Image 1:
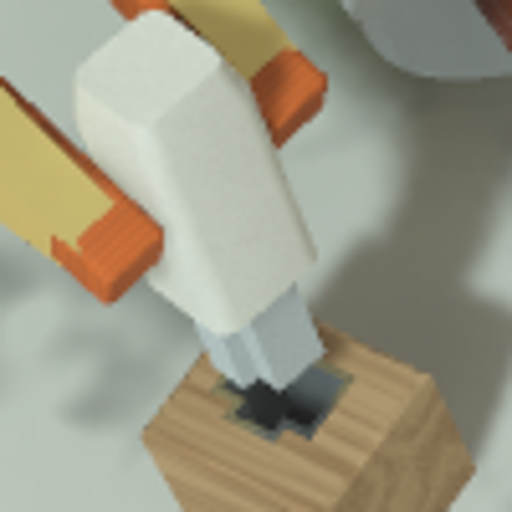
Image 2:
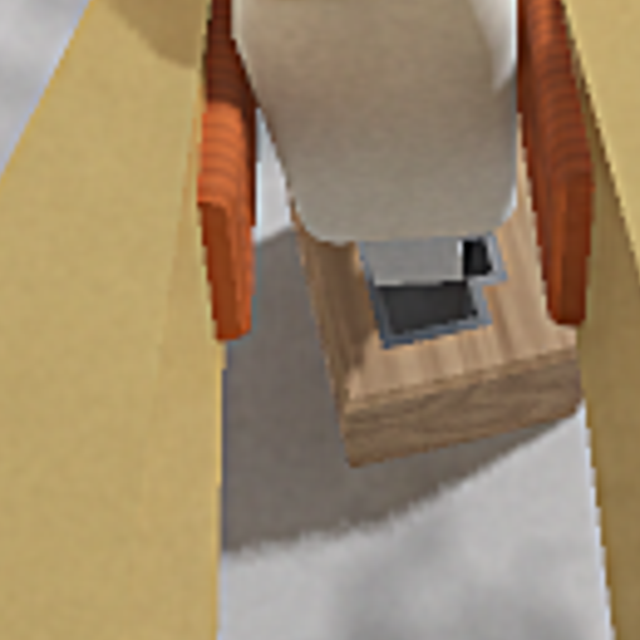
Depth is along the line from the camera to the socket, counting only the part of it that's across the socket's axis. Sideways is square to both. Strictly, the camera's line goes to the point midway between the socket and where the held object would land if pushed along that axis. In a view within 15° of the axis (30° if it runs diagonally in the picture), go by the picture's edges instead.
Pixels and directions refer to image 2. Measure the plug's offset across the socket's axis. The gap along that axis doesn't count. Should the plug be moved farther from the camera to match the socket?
No
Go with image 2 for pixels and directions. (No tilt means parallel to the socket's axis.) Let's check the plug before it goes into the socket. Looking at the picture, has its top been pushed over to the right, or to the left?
Left
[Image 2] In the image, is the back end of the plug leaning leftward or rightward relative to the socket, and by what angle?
Leftward, 3.4°
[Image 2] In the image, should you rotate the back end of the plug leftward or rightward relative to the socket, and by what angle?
Rightward, 3.4°
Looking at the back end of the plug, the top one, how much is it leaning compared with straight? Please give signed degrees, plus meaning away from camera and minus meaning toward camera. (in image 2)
-2.1°
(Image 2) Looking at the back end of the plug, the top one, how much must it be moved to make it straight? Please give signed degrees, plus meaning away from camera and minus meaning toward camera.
+2.1°
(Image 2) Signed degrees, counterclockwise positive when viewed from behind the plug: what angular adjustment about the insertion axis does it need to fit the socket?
+10.9
